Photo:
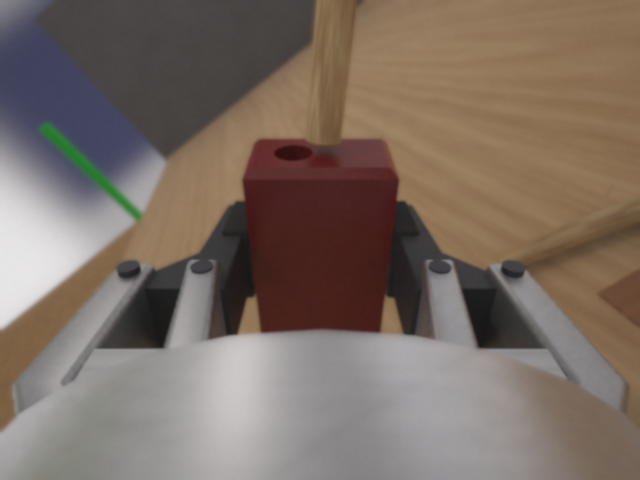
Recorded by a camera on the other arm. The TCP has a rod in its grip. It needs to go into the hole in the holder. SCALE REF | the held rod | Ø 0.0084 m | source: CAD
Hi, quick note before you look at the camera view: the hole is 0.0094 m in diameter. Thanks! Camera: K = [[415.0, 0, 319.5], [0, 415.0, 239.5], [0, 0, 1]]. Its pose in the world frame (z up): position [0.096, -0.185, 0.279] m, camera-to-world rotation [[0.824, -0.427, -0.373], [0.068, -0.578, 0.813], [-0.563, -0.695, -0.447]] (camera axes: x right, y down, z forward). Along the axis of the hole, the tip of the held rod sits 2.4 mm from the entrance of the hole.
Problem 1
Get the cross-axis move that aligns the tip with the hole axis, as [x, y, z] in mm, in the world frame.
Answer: [-5.8, -0.7, 4.0]

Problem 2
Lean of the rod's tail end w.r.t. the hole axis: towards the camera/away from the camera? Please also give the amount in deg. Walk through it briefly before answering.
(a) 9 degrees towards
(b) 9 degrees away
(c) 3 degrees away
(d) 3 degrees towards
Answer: If it were straight, the rod would be seen about 68° from end-on
It's seen about 77° from end-on
Its tail end leans 77 - 68 = 9° away from the camera, so its tip points towards the camera
So: b

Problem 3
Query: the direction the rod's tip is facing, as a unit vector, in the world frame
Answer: [-0.63, -0.16, -0.76]

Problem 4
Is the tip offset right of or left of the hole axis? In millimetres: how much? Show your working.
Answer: Tip at (322, 142), hole at (293, 152)
Gap along the axis ≈ 2.4 mm
Pushed straight in, it lands at (322, 152)
Its miss has a component of 29.3 px right
Scale that way ≈ 4.15 px/mm
Offset = 29.3 / 4.15 = 7.1 mm
So: 7.1 mm right

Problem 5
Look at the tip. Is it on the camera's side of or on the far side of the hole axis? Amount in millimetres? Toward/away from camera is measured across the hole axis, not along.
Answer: 0.0 mm

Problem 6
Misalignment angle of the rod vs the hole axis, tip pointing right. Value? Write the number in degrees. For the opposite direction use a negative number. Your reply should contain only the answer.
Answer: -6

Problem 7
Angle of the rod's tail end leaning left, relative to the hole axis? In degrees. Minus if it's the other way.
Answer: -6

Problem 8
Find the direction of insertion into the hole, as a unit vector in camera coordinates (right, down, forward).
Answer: [0.00, 0.82, 0.58]

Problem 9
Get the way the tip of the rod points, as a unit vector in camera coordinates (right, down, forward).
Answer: [-0.10, 0.89, 0.45]

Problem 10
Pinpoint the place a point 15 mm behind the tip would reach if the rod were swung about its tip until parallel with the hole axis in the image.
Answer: (323, 77)

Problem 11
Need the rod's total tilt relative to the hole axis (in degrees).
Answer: 10
